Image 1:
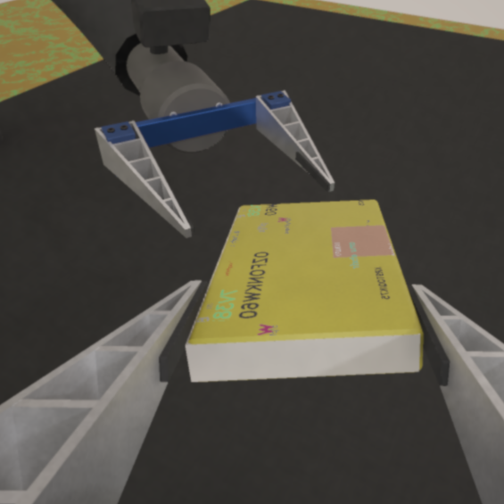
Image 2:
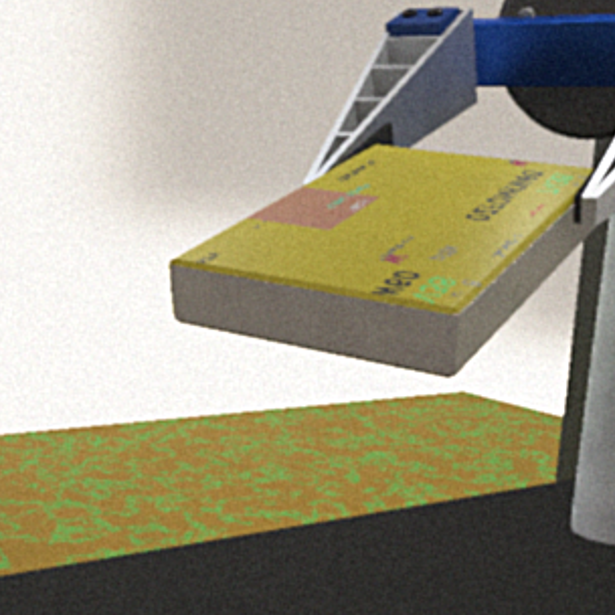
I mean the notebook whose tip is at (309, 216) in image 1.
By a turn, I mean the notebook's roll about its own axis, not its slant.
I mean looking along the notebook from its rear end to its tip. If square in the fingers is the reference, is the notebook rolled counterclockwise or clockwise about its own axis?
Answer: Counterclockwise
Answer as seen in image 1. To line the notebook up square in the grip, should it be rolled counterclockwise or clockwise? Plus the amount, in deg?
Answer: Clockwise, 4°
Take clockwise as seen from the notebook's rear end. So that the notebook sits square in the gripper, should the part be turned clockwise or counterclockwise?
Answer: Clockwise
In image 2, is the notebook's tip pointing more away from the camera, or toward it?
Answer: Toward
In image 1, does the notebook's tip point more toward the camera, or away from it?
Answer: Away
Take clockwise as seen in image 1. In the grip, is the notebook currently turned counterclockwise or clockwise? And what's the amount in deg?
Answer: Counterclockwise, 4°
